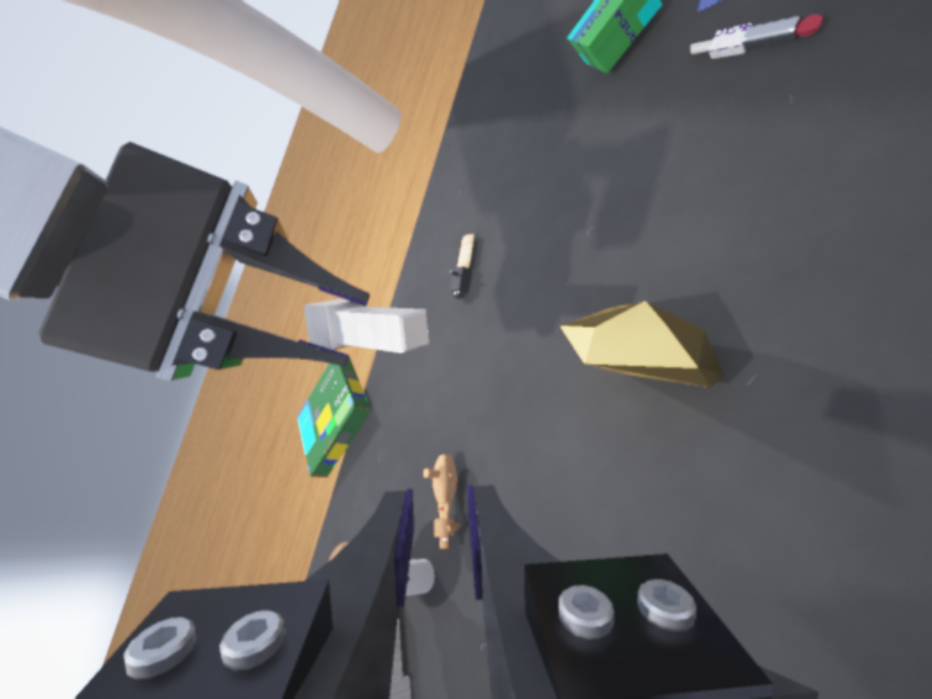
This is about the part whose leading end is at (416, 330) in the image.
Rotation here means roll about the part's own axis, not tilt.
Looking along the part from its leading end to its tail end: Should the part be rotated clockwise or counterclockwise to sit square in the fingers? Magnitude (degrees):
28 deg clockwise
